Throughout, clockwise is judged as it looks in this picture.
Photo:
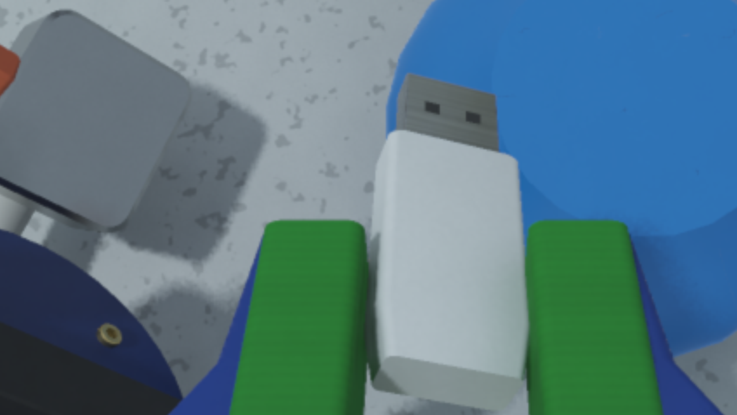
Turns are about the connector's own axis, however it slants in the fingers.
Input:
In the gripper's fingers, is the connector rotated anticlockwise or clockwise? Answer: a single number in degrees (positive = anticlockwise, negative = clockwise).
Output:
-18

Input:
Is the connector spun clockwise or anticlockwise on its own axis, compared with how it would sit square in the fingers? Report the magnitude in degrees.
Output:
clockwise, 18 degrees
